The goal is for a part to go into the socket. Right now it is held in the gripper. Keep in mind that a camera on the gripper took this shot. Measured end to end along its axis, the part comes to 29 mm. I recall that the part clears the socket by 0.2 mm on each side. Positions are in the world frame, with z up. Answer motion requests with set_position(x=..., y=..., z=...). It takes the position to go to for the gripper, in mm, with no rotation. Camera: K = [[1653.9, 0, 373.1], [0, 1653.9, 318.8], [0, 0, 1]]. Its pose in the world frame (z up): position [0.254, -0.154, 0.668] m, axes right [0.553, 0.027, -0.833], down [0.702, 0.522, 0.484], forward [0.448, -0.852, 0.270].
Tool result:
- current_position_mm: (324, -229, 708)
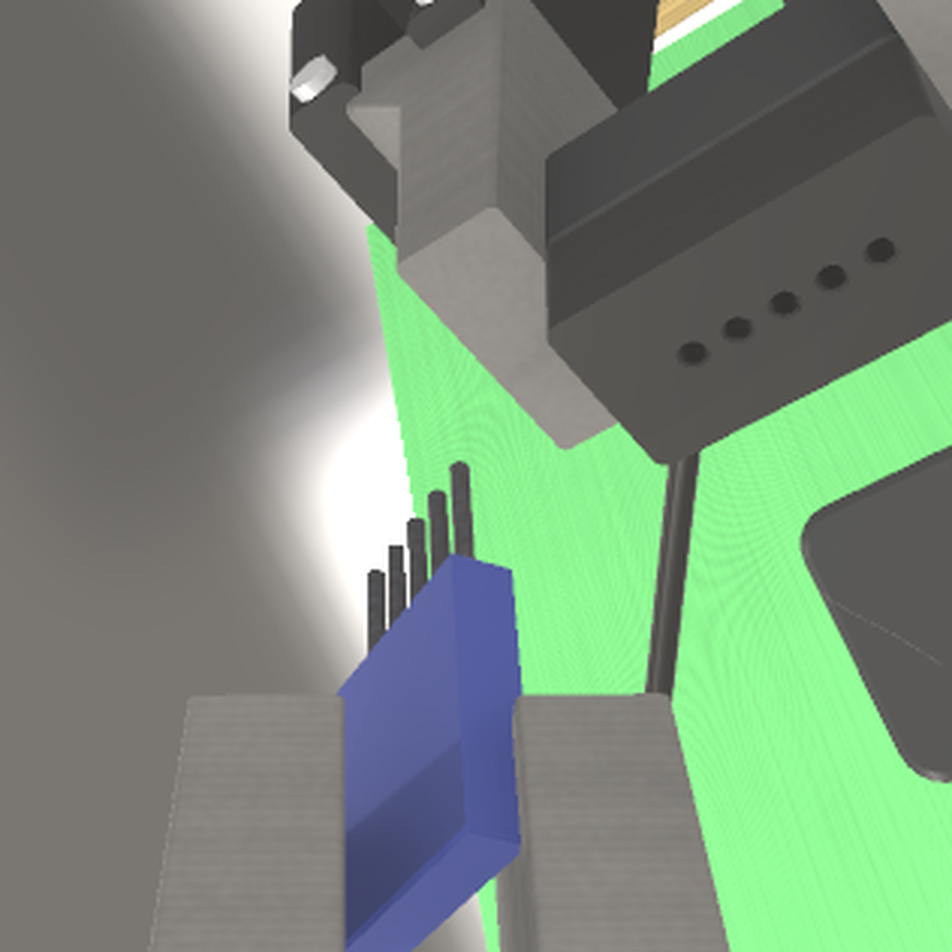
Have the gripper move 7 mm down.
set_position(x=324, y=-229, z=701)
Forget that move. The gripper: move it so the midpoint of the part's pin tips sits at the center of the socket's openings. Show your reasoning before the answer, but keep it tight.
Now at (324, -229, 708)
Move by (-3, 3, -31)
x: 324 - 3 = 321
y: -229 + 3 = -226
z: 708 - 31 = 677
Answer: set_position(x=321, y=-226, z=677)
